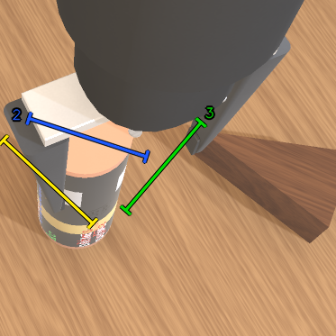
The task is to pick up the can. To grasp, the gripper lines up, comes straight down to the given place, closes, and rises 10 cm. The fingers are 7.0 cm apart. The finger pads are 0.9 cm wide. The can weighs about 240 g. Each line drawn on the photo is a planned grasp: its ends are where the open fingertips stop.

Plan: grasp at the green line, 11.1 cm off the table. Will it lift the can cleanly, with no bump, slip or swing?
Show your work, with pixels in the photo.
Open fingertips: (125, 210) and (201, 122)
Way in: clear.
Between the pads: nothing. They close 1.1 cm to the side of it.
Answer: No
